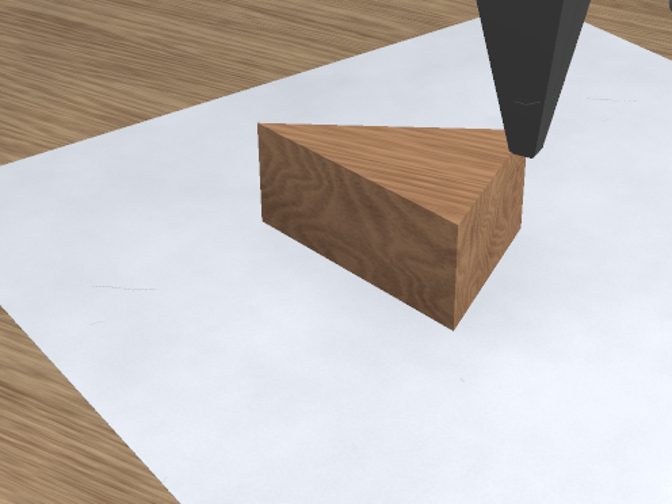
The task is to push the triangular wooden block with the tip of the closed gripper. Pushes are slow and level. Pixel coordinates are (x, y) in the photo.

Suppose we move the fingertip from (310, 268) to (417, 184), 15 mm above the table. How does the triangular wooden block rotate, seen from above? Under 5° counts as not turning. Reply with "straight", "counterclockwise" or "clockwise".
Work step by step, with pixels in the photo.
In the photo, it goes mostly right.
The center of mass is at (411, 208). Projected to the push's height, it's at (411, 221).
The push's line passes above the center of mass.
Pushing right, above the center of mass, turns it clockwise.
Answer: clockwise
